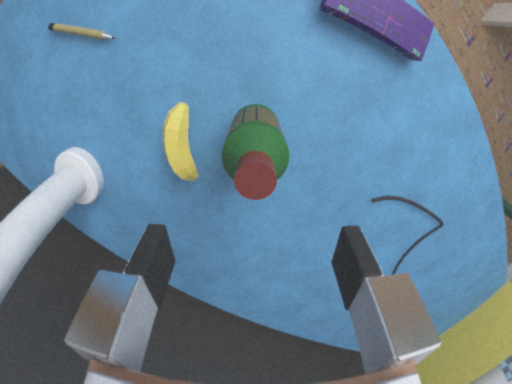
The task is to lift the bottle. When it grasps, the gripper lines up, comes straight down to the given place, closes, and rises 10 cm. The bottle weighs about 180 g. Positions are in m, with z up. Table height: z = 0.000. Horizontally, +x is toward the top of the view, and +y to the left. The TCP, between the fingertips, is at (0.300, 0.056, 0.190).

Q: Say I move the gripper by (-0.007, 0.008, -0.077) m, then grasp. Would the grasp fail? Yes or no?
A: No

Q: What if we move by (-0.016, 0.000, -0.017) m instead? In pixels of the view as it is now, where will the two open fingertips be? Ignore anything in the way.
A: (184, 244) and (323, 245)

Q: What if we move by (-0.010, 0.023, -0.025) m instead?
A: (150, 226) and (283, 229)

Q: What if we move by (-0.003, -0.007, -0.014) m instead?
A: (191, 231) and (340, 231)

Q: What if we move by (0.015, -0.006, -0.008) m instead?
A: (181, 210) and (349, 211)

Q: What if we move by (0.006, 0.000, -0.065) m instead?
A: (196, 173) and (311, 174)

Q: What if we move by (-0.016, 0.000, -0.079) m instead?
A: (203, 190) and (305, 191)

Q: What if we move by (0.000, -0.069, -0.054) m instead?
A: (296, 188) and (398, 189)

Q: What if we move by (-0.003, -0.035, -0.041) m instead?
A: (245, 203) and (366, 204)
